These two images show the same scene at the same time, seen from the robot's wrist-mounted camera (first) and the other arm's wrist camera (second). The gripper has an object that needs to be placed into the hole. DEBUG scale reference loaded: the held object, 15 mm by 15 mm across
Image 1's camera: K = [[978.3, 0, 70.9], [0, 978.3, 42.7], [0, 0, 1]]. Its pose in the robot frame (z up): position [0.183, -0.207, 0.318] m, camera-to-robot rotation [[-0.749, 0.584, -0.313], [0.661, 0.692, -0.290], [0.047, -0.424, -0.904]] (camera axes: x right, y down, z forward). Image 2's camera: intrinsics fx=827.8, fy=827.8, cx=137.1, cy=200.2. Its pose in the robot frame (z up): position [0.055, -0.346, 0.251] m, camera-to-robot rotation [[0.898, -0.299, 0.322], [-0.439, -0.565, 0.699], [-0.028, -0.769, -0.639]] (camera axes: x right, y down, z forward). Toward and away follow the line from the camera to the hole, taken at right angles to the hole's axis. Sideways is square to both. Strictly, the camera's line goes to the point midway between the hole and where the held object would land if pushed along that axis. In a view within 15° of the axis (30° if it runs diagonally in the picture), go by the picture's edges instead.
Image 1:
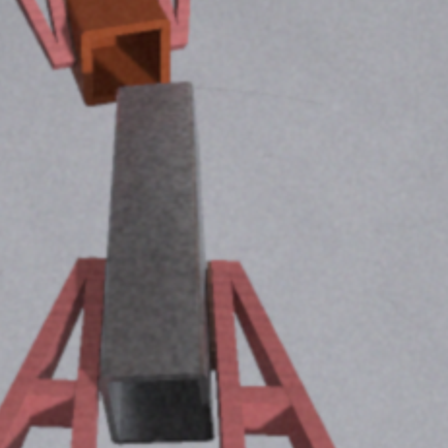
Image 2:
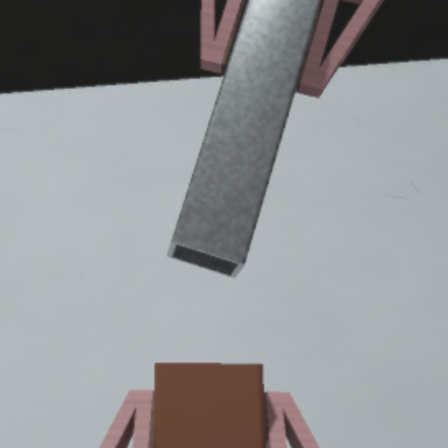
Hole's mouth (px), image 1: [127, 63]
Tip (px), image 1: [158, 114]
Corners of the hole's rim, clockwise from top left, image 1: [91, 39], [161, 28], [161, 87], [93, 98]
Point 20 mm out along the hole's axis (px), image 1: [153, 116]
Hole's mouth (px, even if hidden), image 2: [208, 369]
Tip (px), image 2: [204, 260]
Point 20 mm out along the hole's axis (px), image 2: [207, 268]
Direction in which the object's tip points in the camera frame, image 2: [-0.31, 0.91, -0.26]
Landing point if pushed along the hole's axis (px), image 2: [204, 368]
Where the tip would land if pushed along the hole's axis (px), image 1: [130, 58]
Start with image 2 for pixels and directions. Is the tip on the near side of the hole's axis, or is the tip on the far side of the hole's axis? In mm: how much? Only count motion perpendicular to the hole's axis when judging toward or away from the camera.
Near side, 1.4 mm
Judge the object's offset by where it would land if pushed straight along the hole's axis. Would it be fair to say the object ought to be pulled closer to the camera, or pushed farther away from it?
pushed
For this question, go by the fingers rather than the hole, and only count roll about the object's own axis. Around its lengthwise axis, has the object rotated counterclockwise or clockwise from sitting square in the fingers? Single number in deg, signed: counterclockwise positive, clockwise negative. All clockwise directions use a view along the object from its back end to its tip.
6.6
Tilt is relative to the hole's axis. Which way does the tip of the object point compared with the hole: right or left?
Left
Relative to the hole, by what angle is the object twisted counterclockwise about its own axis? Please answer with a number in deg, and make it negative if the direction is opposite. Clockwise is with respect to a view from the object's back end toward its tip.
6.6
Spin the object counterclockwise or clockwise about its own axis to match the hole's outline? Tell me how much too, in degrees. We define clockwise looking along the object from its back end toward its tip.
Clockwise, 6.6 degrees
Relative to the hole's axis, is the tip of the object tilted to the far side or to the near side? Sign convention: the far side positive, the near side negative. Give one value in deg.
0.2
